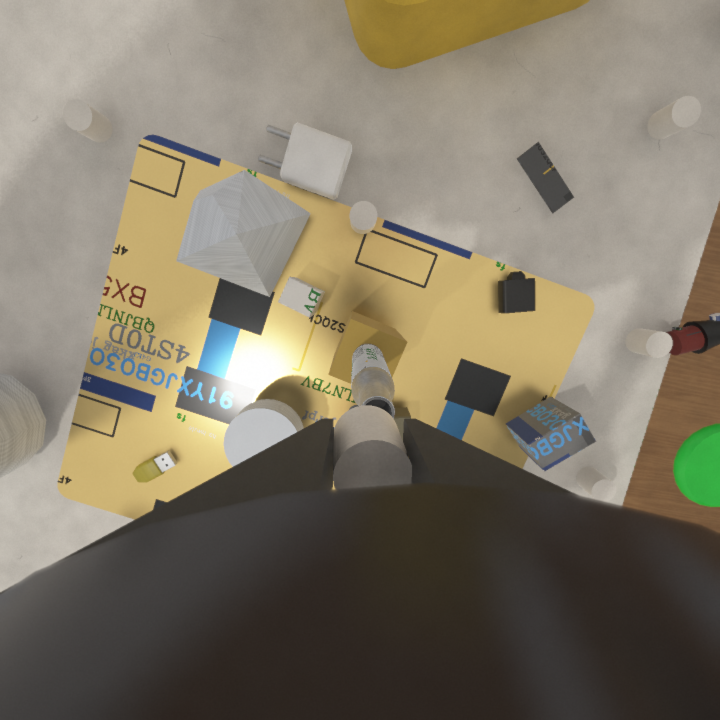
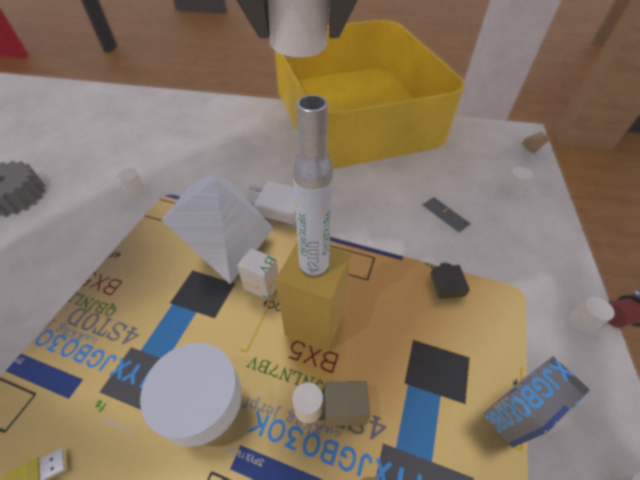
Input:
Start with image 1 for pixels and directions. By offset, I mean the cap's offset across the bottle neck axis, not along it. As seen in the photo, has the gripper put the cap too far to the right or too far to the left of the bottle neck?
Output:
It has put it too far to the left.
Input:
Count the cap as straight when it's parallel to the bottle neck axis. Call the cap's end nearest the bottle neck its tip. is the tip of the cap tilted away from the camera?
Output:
no
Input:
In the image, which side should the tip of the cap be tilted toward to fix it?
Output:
Right
